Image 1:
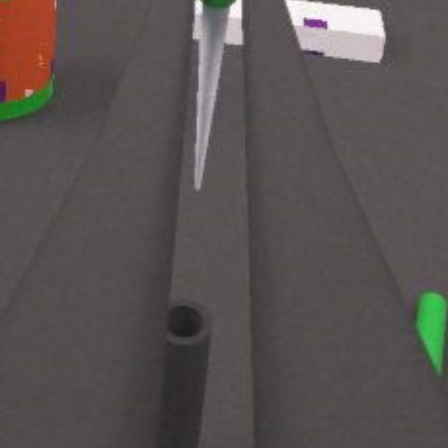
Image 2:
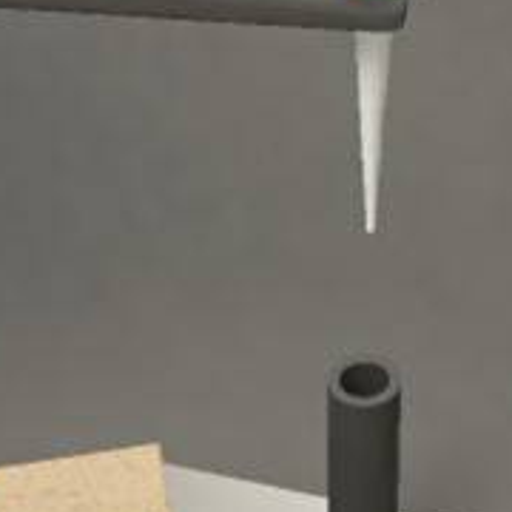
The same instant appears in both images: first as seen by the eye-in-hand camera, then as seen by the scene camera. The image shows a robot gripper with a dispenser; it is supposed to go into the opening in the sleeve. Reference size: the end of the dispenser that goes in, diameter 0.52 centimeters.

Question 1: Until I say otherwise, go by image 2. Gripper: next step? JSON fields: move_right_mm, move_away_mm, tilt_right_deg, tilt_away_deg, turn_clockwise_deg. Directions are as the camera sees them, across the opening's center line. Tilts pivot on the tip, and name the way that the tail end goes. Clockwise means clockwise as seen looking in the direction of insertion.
{"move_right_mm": -0.6, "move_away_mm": 0.2, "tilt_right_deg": 0, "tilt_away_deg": 0, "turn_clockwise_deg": 0}
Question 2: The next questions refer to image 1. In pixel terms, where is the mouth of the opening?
(183, 321)
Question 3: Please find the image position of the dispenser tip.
(197, 188)
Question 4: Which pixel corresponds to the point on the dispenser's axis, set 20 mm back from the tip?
(206, 94)
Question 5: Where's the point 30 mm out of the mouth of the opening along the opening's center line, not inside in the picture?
(196, 192)
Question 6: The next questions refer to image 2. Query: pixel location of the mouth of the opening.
(364, 379)
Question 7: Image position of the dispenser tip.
(370, 229)
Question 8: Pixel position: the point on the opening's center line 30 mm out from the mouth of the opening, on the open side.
(366, 230)
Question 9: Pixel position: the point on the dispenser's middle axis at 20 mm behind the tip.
(372, 123)
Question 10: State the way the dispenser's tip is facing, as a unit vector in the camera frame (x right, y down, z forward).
[-0.06, 0.87, 0.49]
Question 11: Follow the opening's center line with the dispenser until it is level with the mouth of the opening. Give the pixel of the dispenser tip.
(368, 380)
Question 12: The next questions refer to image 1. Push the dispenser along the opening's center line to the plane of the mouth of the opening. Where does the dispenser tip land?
(184, 318)
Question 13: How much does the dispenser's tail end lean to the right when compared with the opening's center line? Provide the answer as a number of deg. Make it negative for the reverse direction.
0
